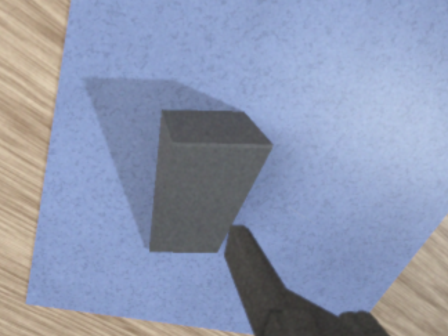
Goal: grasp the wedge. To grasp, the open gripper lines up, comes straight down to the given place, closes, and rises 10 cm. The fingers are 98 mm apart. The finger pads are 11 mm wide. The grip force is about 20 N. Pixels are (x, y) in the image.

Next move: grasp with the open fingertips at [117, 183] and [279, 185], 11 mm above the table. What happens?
It's held firmly, and lifts cleanly.
